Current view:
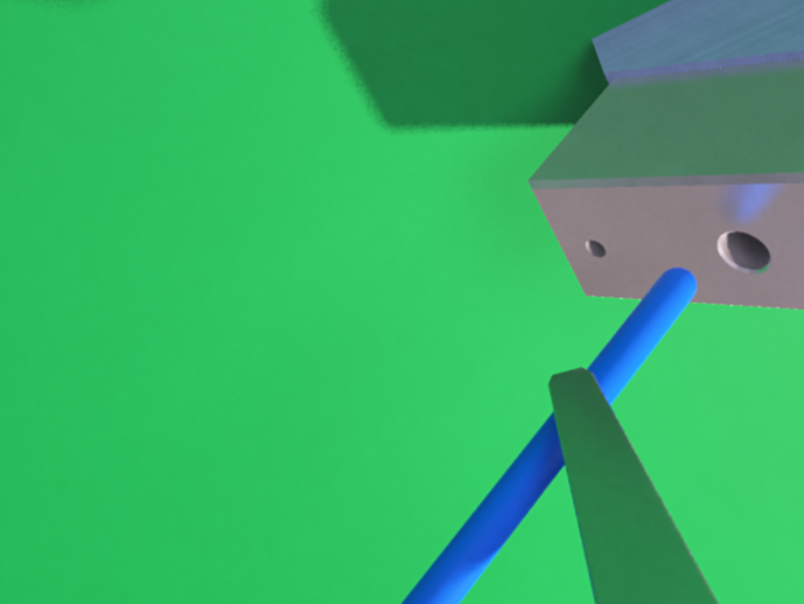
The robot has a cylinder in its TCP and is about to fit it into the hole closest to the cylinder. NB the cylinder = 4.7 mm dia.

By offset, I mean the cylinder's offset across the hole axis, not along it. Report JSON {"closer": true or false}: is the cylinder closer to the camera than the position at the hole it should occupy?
{"closer": false}

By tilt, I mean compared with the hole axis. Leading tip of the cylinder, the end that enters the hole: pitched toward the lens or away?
Away

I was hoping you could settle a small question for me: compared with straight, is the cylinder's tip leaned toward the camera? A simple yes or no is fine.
No

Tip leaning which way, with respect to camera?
Away from the camera.

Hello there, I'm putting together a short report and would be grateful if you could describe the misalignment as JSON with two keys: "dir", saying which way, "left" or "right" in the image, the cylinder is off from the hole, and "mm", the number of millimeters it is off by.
{"dir": "left", "mm": 4.1}

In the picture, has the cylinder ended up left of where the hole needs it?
Yes
